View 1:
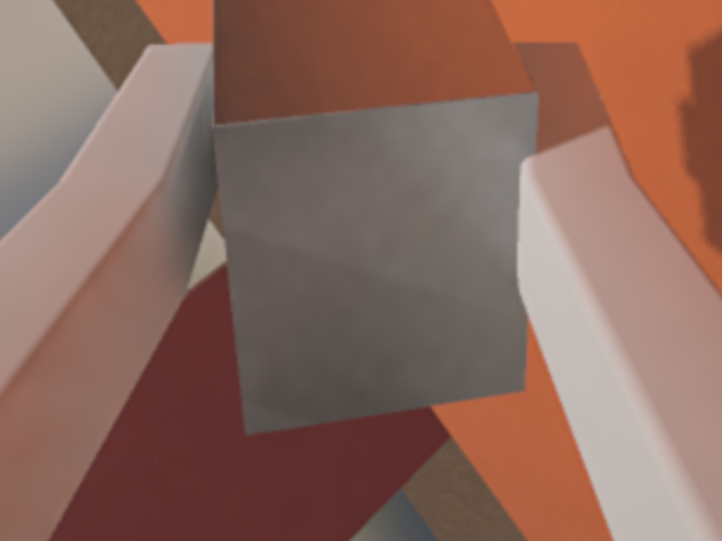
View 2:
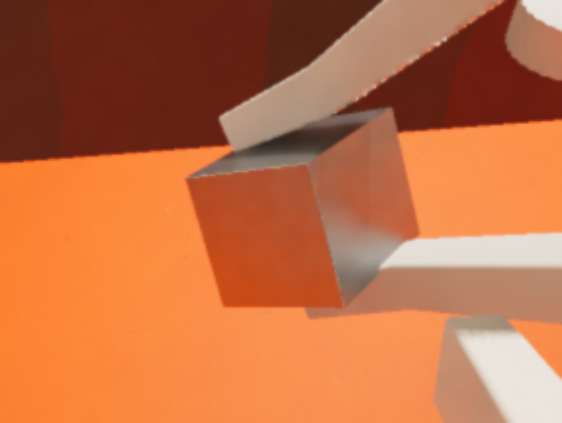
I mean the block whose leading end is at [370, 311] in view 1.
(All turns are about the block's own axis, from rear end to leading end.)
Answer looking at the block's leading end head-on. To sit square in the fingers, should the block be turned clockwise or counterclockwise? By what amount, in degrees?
11° counterclockwise
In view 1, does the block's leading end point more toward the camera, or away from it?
away
